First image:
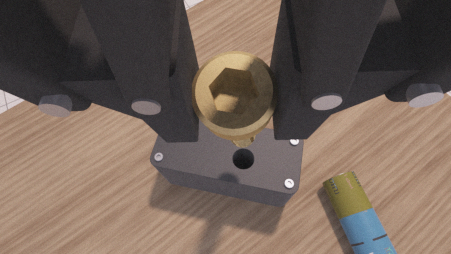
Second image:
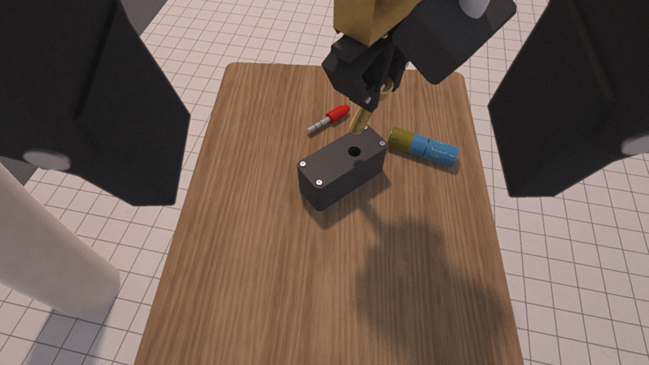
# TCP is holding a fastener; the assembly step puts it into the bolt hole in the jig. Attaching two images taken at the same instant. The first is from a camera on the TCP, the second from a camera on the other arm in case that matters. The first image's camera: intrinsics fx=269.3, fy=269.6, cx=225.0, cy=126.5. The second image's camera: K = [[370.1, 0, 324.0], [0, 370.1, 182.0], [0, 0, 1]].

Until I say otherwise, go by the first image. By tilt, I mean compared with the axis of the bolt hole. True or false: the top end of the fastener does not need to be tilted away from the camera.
False

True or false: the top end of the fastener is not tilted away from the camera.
True

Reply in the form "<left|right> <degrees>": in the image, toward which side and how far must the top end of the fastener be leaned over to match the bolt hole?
right 2

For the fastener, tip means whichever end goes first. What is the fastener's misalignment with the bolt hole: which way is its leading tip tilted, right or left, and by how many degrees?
Right, 2 degrees

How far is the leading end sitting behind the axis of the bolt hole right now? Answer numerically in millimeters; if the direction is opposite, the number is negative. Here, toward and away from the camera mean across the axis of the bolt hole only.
+0.6
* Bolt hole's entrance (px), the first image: [243, 158]
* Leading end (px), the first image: [242, 134]
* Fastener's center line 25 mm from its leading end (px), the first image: [240, 125]
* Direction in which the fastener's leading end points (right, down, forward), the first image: [0.09, 0.16, 0.98]
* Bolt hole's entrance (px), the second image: [354, 151]
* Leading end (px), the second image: [355, 128]
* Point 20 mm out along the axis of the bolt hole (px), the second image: [355, 137]
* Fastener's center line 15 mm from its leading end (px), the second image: [360, 119]
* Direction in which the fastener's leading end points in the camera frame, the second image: [-0.18, 0.34, 0.92]
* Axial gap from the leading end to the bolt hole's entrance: 32.0 mm
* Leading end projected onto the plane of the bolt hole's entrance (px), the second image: [353, 151]
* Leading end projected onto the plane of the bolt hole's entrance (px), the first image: [241, 157]

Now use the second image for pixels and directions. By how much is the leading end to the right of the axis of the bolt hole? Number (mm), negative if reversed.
-1.0

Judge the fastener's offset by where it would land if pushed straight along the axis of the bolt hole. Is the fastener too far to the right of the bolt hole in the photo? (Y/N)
N
